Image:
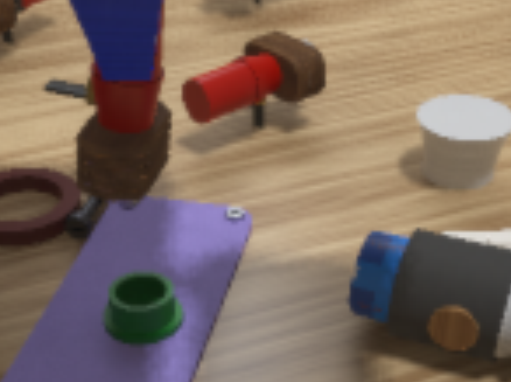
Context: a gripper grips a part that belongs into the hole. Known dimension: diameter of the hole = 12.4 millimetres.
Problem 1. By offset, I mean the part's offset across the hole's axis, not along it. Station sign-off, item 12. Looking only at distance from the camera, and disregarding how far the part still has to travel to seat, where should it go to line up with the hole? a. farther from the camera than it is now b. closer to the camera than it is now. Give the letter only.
b

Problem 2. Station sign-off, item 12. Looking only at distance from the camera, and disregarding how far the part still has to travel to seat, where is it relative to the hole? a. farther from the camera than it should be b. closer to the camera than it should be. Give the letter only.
a

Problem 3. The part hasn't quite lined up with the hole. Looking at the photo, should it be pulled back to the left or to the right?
It should be pulled back to the right.

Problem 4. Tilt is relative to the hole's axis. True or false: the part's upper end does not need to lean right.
true

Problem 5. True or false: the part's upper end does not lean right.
false
